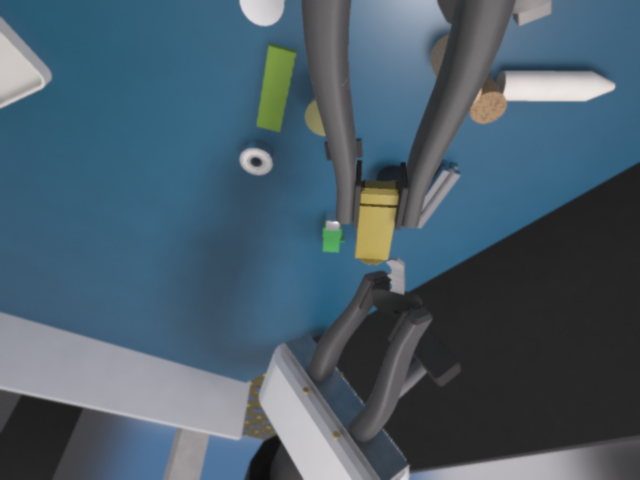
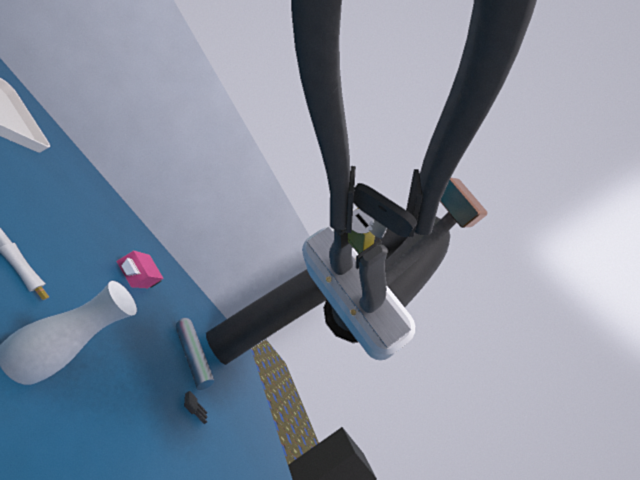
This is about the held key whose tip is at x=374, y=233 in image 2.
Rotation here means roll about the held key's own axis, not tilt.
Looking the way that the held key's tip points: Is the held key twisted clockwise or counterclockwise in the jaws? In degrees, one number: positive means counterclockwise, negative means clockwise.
-31
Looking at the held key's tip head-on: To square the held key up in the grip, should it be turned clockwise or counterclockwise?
Clockwise
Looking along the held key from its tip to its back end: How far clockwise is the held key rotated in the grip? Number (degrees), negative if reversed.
-31
